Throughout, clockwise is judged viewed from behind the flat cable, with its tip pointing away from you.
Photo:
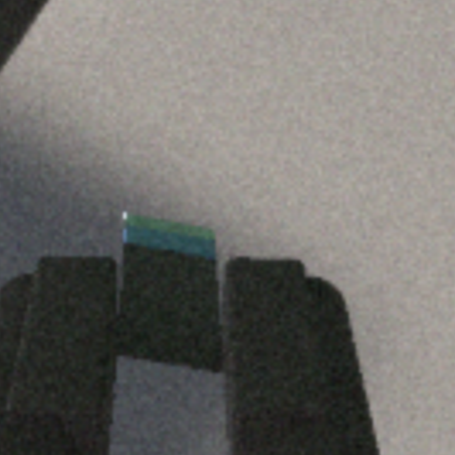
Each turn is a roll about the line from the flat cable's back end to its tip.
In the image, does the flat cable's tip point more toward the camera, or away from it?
away
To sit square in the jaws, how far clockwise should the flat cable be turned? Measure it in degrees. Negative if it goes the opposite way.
-11
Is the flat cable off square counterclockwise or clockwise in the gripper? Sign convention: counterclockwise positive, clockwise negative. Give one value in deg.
-11
